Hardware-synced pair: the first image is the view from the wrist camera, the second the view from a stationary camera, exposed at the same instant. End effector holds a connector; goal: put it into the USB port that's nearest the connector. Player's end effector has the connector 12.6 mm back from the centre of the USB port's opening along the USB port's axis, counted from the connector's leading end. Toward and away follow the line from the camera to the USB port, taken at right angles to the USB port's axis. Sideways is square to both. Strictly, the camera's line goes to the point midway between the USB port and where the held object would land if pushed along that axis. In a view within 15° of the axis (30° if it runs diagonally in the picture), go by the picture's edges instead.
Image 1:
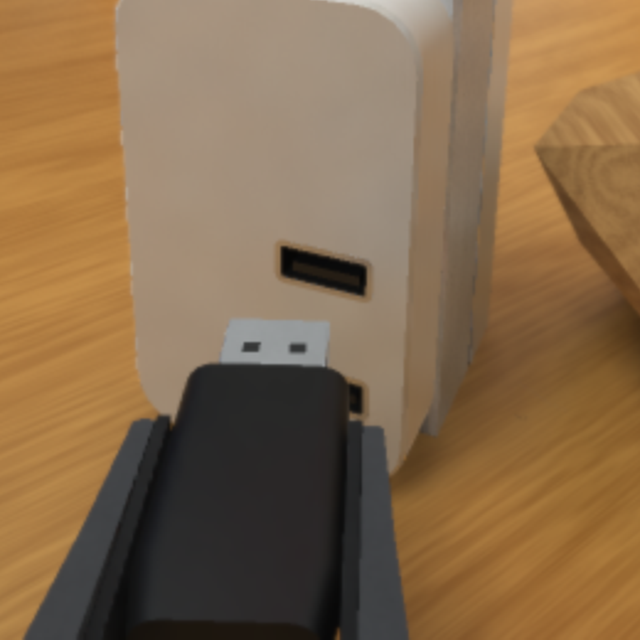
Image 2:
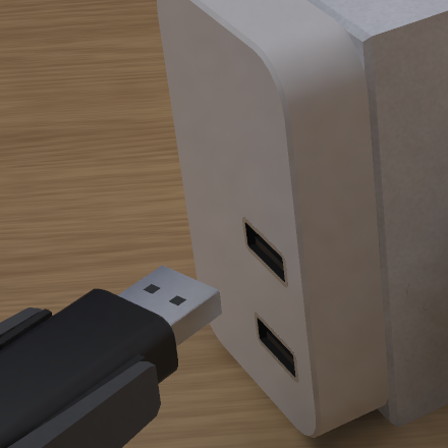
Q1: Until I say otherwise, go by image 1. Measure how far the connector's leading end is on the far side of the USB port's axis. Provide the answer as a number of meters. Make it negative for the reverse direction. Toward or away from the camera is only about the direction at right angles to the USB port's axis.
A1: 0.001
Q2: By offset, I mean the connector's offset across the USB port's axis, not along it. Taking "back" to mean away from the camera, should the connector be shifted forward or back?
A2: forward
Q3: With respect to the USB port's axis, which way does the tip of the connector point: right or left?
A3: Left
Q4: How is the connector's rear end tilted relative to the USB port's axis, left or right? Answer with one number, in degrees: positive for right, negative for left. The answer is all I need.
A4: 17
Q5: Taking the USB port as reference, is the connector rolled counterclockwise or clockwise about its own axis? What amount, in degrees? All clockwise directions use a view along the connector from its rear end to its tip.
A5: 0°
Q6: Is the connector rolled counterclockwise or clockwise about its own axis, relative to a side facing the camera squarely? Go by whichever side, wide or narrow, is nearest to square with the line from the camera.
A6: Counterclockwise
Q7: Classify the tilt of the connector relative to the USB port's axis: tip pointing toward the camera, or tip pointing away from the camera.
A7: Away
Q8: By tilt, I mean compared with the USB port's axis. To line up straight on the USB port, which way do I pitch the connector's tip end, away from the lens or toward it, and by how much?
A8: Toward the lens, 13°
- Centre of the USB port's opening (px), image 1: [322, 270]
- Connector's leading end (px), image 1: [279, 334]
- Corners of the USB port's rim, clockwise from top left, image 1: [280, 244], [366, 265], [365, 297], [280, 276]
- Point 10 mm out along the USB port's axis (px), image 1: [289, 312]
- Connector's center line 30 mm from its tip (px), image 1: [246, 533]
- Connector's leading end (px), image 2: [192, 288]
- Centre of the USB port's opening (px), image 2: [264, 251]
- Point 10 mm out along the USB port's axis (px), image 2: [207, 274]
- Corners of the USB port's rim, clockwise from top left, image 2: [244, 221], [282, 257], [285, 283], [248, 246]
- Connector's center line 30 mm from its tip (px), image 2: [42, 393]
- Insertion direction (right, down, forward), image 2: [0.84, -0.31, 0.45]
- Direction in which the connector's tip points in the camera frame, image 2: [0.59, -0.41, 0.69]
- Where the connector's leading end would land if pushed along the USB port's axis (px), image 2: [265, 259]
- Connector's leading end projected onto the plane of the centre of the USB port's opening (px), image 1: [322, 280]
